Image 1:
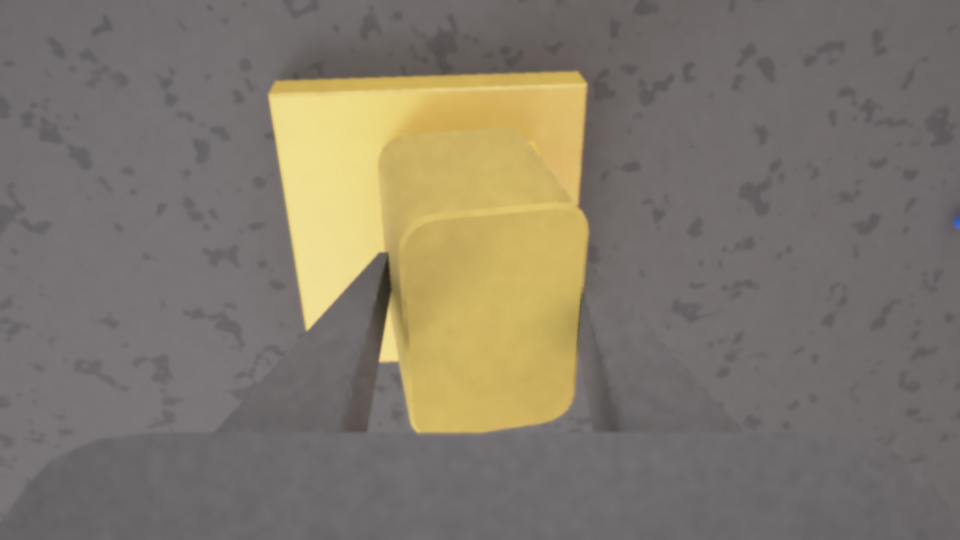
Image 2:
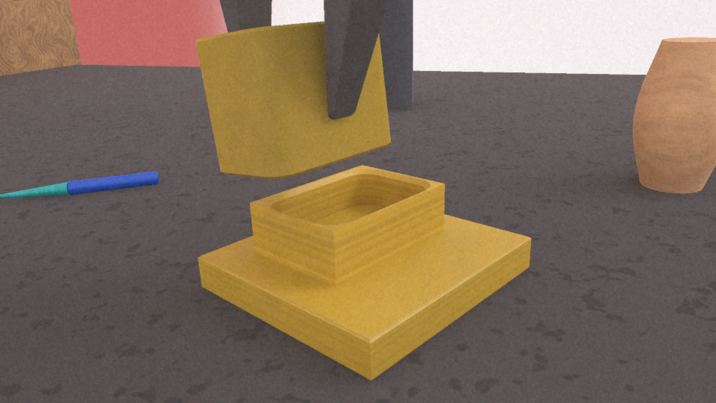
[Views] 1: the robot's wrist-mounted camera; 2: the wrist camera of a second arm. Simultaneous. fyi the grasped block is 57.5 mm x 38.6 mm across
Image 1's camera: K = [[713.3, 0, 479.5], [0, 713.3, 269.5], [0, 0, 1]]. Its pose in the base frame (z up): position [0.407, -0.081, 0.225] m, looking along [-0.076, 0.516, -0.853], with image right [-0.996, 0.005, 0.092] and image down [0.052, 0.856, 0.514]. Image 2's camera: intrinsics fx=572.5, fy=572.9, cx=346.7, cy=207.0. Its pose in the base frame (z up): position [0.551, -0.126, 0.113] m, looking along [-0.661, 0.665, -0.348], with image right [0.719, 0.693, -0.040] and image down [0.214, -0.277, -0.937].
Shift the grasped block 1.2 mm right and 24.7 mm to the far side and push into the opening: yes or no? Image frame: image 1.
No. Swing the grasped block's tail end 7° left, pivoting on its leading end. Then make that move, and push it straight in.

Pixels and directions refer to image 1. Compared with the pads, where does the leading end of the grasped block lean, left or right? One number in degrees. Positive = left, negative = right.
12

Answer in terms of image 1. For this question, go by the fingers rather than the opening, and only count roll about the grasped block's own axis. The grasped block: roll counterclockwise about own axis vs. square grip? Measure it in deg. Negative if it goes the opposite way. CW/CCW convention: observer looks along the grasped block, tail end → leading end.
0
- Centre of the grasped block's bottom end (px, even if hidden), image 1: (456, 233)
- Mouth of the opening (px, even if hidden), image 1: (465, 271)
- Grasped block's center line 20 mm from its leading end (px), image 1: (471, 271)
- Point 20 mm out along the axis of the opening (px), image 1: (470, 307)
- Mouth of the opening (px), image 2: (349, 193)
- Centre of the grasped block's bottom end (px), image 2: (308, 157)
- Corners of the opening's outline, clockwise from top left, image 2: (261, 202), (362, 167), (434, 184), (333, 226)
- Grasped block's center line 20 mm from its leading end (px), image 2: (300, 102)
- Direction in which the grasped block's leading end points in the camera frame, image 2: [0.13, 0.95, 0.27]
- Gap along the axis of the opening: 21.0 mm
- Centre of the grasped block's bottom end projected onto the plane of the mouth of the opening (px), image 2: (312, 211)
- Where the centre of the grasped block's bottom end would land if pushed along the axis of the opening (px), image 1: (451, 199)
